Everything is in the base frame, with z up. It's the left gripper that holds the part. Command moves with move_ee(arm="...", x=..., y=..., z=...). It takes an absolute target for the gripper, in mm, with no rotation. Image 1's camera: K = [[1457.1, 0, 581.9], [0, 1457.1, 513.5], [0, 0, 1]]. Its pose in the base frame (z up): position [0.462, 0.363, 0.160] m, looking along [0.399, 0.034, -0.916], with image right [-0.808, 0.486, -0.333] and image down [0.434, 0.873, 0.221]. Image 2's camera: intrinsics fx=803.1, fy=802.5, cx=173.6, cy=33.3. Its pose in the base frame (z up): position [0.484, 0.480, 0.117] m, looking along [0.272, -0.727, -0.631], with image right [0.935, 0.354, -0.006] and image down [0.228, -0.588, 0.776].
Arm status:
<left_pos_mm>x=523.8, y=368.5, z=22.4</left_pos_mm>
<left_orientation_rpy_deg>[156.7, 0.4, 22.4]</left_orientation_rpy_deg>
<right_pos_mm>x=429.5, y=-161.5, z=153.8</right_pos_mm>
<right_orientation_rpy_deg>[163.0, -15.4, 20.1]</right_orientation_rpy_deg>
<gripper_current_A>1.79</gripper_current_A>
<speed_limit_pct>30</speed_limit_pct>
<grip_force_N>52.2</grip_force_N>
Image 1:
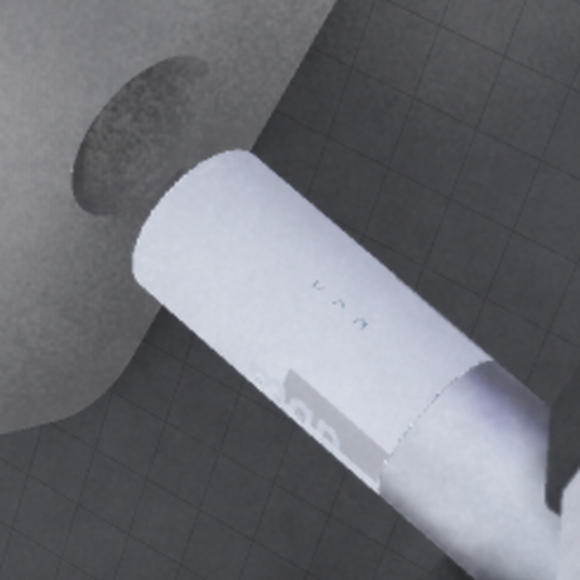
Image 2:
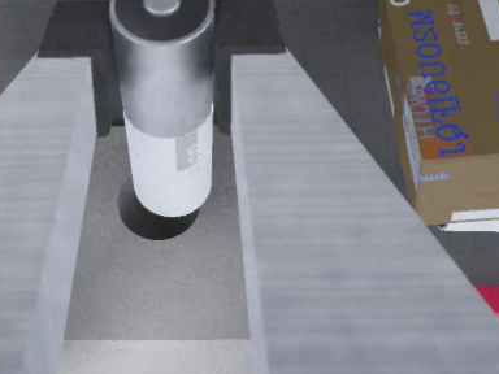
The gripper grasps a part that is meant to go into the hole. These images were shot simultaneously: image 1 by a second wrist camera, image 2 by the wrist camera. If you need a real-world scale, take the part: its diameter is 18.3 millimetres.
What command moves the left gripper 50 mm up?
move_ee(arm="left", x=523.8, y=368.5, z=72.4)
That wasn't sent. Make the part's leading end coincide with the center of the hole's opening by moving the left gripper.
move_ee(arm="left", x=524.0, y=358.6, z=22.7)
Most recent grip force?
52.2 N
